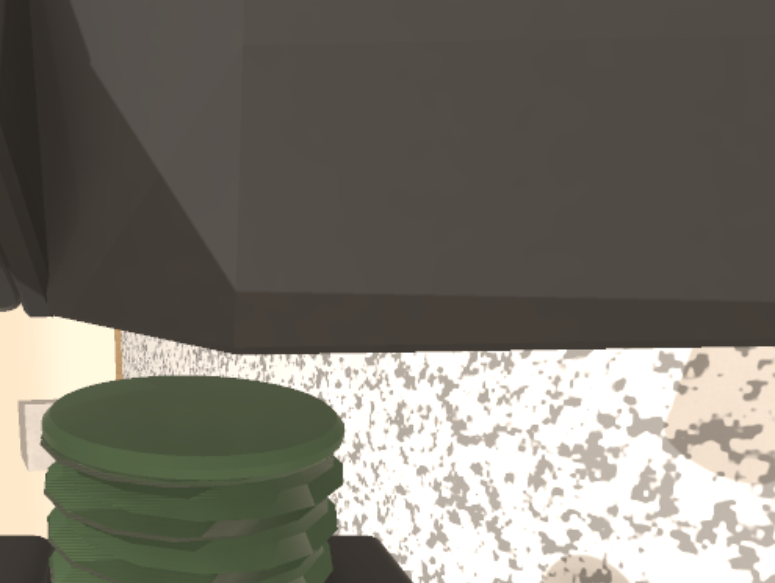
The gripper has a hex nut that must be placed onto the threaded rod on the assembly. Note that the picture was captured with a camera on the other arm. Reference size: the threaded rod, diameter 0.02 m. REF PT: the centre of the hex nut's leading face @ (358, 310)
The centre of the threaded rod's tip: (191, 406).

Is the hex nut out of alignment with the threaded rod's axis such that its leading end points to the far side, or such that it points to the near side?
near side
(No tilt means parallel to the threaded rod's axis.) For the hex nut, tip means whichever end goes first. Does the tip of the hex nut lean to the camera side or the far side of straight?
It leans to the camera side, by 2°.
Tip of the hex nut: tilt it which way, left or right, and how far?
2° to the left
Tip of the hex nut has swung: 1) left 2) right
2
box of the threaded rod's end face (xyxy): [49, 375, 335, 455]
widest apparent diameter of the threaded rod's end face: 286 px
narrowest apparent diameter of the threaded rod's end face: 81 px
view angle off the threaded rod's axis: 74°
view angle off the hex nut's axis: 85°
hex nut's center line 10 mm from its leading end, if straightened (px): (384, 116)
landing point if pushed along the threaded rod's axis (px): (345, 411)
